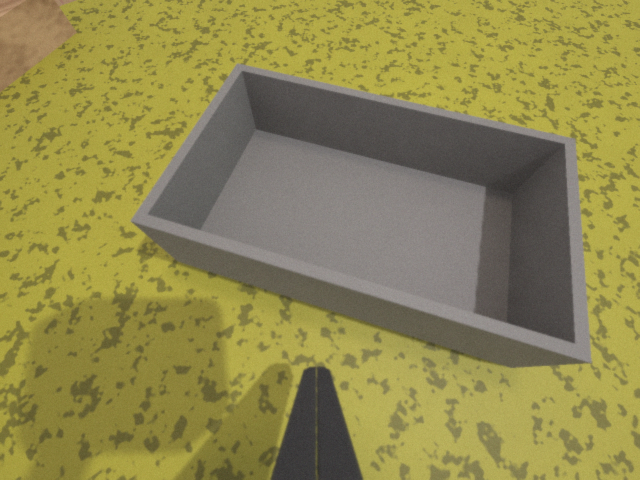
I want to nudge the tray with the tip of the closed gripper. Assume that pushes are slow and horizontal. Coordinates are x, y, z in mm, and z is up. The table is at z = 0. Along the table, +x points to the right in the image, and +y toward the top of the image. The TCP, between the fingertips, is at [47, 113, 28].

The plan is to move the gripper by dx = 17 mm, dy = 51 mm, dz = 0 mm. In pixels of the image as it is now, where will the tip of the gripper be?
[364, 220]

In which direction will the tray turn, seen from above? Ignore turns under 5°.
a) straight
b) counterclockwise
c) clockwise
a
